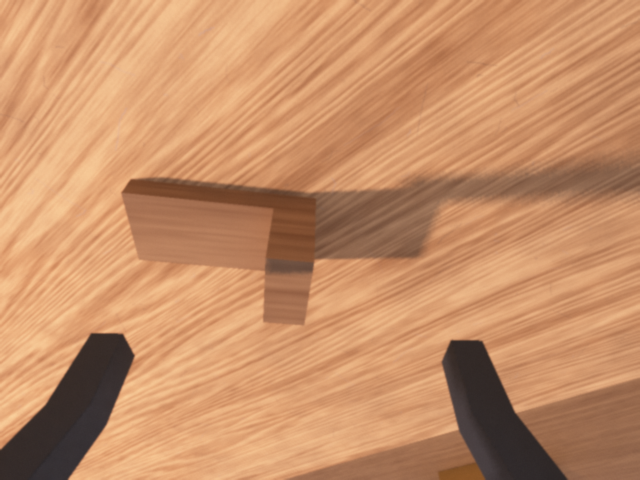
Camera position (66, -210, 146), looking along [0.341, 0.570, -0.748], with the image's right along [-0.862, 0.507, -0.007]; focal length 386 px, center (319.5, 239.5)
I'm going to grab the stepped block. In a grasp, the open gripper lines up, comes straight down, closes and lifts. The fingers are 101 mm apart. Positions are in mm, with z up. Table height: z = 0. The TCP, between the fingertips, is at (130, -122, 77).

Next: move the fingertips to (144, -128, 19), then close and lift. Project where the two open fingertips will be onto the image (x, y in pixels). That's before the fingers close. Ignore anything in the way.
(147, 231) and (380, 236)

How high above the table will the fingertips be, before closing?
19 mm

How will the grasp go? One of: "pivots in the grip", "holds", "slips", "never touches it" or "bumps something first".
holds
